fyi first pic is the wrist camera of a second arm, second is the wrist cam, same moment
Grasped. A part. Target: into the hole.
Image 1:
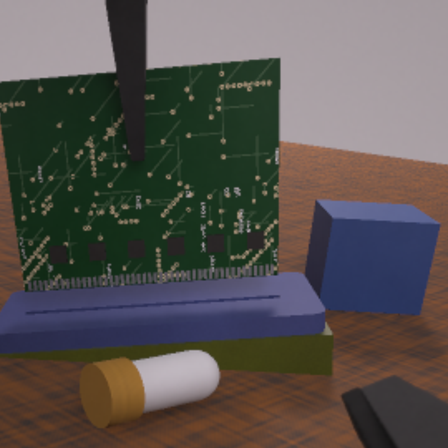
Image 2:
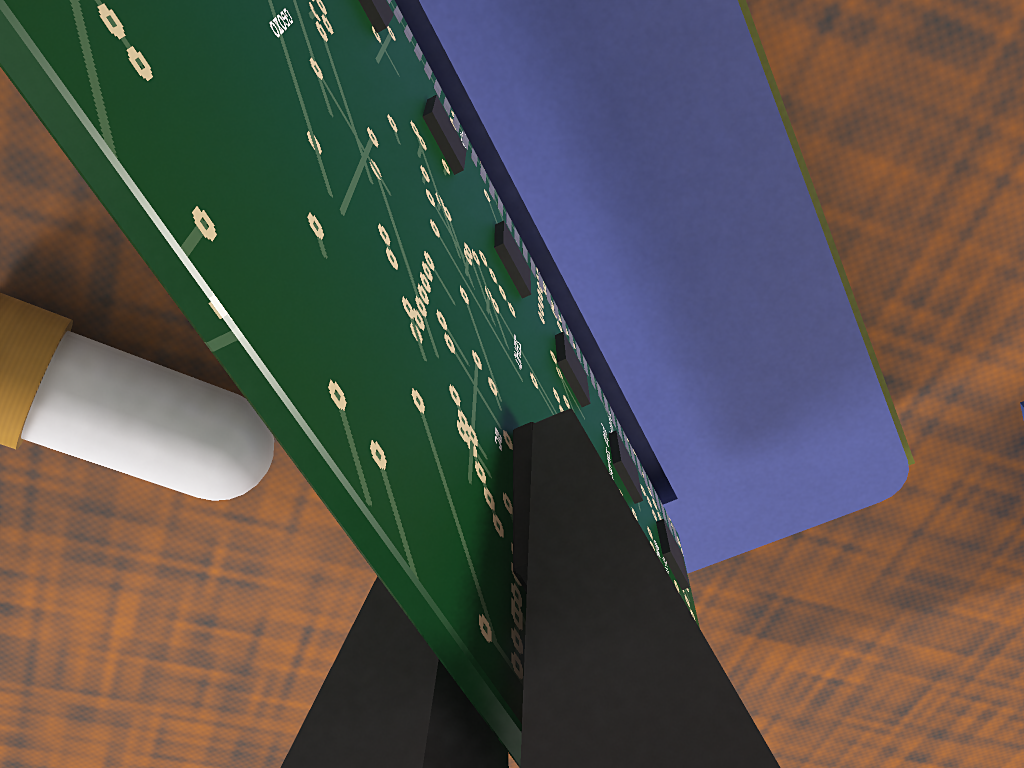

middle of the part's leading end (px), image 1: x=150, y=283
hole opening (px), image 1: x=151, y=304
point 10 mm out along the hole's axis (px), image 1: x=149, y=278
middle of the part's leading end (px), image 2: x=518, y=247
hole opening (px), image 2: x=516, y=219
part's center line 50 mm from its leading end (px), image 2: x=522, y=523
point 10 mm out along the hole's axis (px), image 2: x=517, y=252
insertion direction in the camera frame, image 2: [0.00, -0.50, 0.87]
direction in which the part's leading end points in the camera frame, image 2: [0.00, -0.50, 0.86]
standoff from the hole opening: 8 mm
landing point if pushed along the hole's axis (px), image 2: x=517, y=221
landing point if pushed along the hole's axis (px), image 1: x=151, y=304
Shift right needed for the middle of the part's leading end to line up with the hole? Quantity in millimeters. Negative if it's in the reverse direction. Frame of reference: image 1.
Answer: 0
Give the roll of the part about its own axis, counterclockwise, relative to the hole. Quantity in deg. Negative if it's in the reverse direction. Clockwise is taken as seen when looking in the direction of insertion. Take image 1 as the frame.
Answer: 0
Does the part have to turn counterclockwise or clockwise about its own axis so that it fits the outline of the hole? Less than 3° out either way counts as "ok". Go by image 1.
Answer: ok
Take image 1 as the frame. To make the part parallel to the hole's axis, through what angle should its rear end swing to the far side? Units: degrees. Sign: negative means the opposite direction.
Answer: 0
